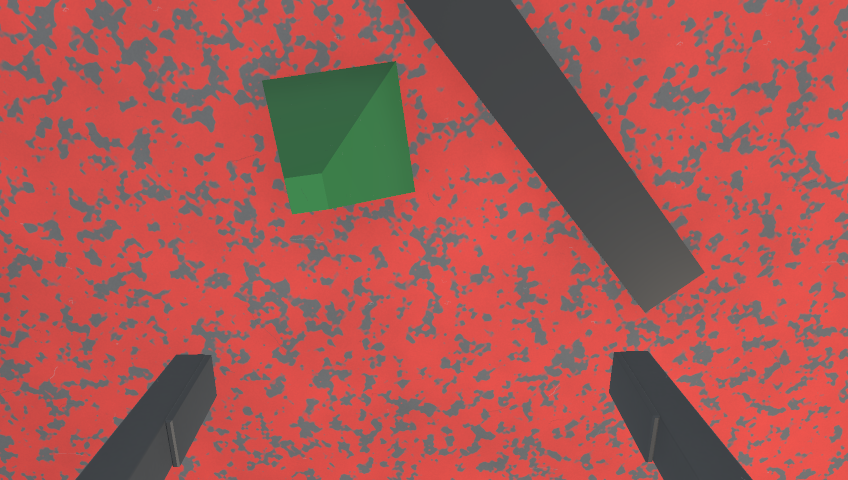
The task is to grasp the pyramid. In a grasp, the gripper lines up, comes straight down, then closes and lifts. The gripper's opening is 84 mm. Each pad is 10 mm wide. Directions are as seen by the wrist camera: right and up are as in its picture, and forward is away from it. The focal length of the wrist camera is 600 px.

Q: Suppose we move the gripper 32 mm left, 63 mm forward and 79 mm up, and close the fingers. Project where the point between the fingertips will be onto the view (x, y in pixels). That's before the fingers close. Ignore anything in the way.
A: [315, 80]

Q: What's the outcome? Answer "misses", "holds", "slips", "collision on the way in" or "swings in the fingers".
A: misses

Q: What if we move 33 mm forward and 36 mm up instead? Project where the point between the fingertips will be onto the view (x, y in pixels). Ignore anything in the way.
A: [416, 212]

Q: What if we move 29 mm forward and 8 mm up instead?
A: [415, 317]

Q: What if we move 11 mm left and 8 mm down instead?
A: [362, 411]

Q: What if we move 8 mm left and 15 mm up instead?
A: [374, 304]

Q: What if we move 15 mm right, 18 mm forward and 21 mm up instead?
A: [475, 269]

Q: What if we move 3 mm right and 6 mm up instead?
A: [427, 346]

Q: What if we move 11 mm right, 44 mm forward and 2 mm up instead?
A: [454, 332]

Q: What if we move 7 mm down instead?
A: [413, 405]
